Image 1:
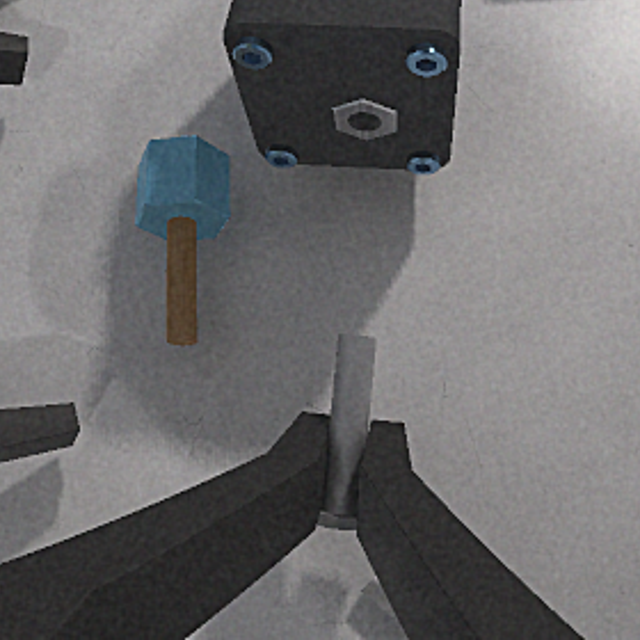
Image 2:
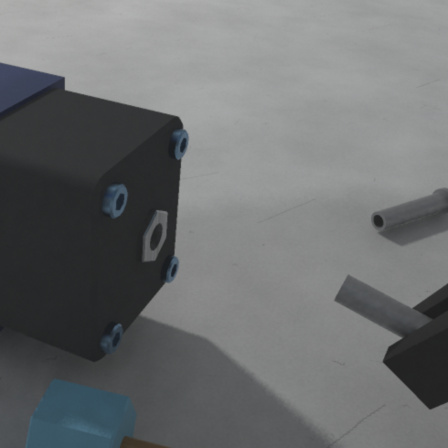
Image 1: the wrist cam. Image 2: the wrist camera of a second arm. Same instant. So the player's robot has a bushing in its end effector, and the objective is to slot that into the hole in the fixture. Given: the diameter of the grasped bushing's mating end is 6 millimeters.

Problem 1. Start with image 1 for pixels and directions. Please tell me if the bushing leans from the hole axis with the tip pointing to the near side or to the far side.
near side
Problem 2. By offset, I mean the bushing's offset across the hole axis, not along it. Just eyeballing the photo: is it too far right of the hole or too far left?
It's too far right.
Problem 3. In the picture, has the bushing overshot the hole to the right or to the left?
It has overshot to the right.
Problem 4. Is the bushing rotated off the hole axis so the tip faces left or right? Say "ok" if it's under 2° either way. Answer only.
ok
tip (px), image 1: [357, 336]
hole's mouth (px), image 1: [364, 121]
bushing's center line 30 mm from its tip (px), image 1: [340, 522]
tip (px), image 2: [340, 287]
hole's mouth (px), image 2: [156, 236]
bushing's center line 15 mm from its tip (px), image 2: [411, 325]
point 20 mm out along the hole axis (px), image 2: [242, 263]
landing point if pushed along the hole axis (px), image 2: [160, 232]
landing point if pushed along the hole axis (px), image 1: [375, 122]
